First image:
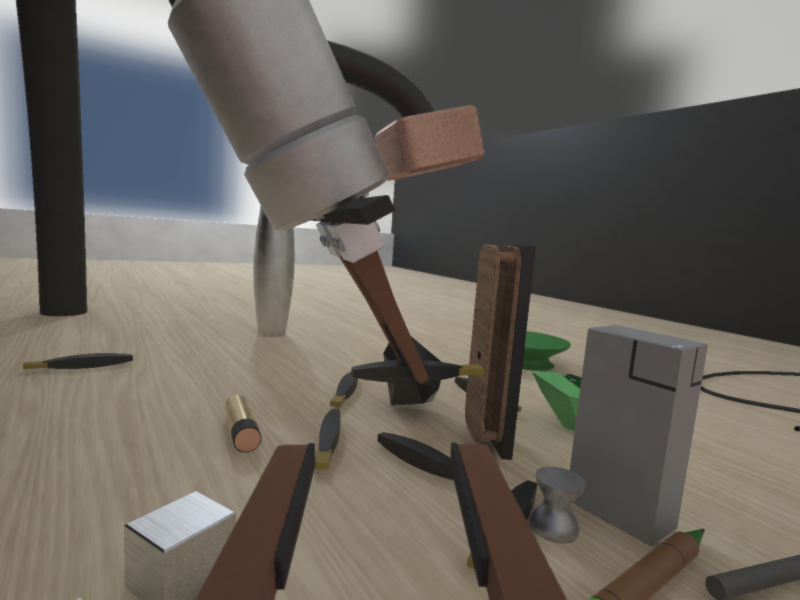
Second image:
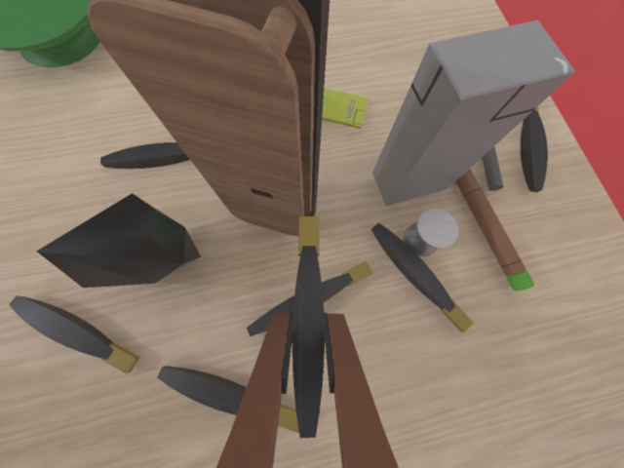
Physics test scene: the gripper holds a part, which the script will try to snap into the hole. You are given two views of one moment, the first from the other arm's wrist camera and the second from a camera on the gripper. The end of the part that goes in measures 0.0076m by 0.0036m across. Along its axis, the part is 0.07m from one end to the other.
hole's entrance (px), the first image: (479, 355)
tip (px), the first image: (480, 369)
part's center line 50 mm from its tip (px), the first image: (391, 371)
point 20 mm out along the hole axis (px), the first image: (444, 353)
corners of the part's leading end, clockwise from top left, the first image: (477, 364), (484, 368), (483, 375), (476, 370)
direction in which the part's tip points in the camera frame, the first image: [0.94, 0.03, 0.35]
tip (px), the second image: (309, 217)
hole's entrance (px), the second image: (262, 193)
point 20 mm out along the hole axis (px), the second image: (242, 242)
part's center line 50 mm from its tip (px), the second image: (308, 363)
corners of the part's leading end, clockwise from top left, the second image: (299, 216), (319, 216), (319, 219), (299, 219)
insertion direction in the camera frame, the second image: [0.29, -0.91, 0.29]
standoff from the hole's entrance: 3.2 mm
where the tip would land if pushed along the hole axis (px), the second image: (311, 210)
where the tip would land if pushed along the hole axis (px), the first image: (486, 369)
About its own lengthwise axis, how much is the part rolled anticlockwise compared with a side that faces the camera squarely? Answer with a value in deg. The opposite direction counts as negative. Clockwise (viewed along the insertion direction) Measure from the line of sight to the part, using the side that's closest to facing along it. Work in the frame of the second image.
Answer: 0
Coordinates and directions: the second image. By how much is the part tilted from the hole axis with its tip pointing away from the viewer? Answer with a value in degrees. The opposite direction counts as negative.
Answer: 4
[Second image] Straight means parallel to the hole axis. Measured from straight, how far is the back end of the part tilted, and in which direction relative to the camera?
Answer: 4°, toward the camera
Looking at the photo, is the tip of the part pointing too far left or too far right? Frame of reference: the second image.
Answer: It's pointing too far left.
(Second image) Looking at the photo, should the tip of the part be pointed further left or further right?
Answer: It should be pointed further right.
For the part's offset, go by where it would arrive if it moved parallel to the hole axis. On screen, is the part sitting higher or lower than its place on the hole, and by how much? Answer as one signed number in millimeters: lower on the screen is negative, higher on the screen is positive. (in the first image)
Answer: -7.6 mm
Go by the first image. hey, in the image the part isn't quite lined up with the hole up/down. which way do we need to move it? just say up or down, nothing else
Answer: up
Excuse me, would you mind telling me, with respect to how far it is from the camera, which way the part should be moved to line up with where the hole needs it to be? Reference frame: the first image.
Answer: Farther from the camera
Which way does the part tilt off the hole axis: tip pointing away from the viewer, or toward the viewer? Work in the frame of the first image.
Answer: away
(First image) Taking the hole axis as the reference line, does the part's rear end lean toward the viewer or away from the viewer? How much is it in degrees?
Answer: toward, 16 deg
